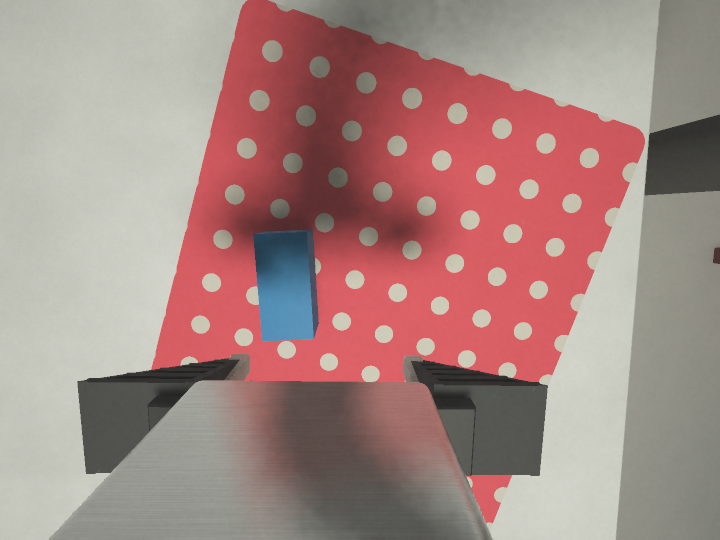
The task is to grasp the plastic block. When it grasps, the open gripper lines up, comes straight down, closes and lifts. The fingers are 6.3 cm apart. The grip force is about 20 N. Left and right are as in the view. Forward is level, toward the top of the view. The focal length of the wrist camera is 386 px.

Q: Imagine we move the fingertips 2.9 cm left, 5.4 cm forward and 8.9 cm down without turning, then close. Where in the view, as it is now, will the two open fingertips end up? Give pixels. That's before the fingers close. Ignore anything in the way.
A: (238, 225) and (340, 227)

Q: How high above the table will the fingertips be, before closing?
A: 1.0 cm

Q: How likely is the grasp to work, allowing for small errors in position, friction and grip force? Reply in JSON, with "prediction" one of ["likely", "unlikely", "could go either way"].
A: {"prediction": "could go either way"}
